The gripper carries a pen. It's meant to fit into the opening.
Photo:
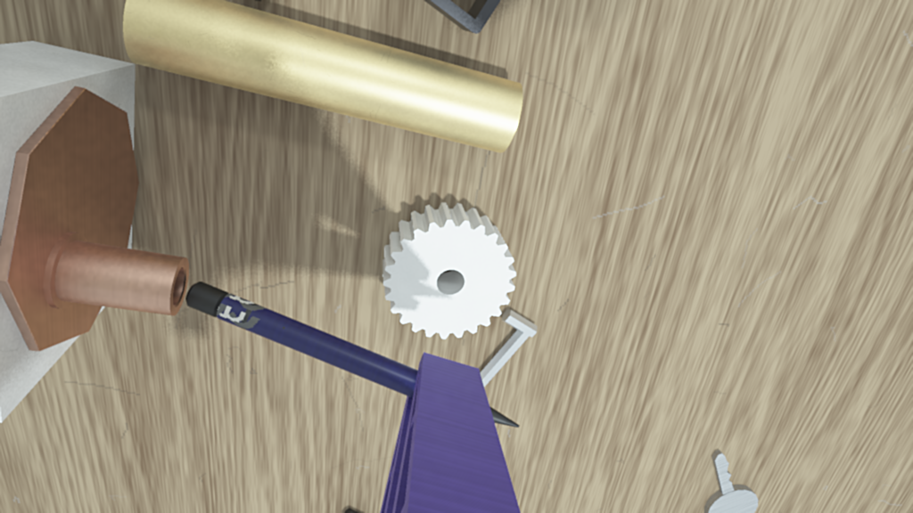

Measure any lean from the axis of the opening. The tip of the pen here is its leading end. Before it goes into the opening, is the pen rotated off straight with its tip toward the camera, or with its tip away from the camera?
It's rotated with its tip away from the camera.

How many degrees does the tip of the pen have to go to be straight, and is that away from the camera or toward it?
10°, toward the camera

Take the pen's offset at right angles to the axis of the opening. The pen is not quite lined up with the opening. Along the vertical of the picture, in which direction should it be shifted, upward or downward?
Upward

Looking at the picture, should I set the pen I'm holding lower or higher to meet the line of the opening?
higher

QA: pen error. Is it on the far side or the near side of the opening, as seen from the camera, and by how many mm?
Far side, 3.8 mm

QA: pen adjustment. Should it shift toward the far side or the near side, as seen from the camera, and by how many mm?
Near side, 3.8 mm
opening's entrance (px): (179, 286)
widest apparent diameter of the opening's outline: 39 px
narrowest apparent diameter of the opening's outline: 10 px
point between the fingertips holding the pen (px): (442, 382)
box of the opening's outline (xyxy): [173, 267, 186, 305]
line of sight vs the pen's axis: 68°
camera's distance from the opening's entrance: 16.3 cm
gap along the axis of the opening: 2.4 mm
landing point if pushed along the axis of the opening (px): (182, 291)
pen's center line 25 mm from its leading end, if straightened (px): (285, 306)
